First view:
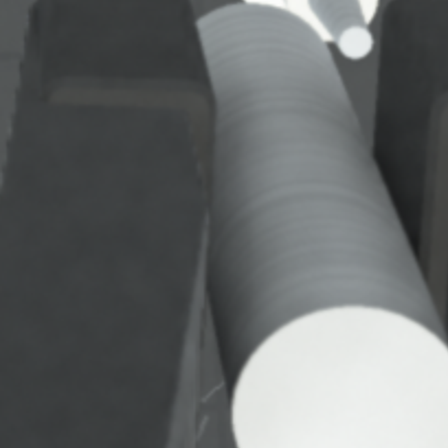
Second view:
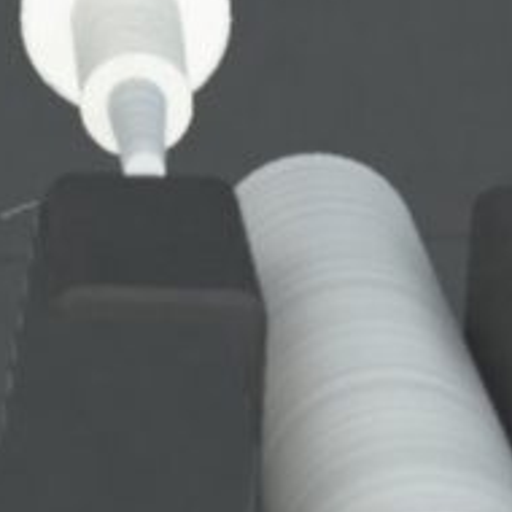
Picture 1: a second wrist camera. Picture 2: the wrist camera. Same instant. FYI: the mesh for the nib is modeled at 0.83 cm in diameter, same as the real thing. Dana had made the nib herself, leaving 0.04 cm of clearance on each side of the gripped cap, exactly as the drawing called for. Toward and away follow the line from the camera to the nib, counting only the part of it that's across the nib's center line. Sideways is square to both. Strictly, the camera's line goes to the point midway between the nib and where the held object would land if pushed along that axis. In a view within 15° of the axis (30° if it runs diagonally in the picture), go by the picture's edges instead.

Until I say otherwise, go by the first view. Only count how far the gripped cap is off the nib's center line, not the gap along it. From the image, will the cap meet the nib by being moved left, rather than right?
No

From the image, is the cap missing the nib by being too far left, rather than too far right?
Yes

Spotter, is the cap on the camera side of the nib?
Yes

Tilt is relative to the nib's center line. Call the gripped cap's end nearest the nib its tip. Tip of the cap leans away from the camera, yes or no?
No

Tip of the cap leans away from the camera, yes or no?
No

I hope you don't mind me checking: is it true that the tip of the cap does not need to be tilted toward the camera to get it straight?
Yes
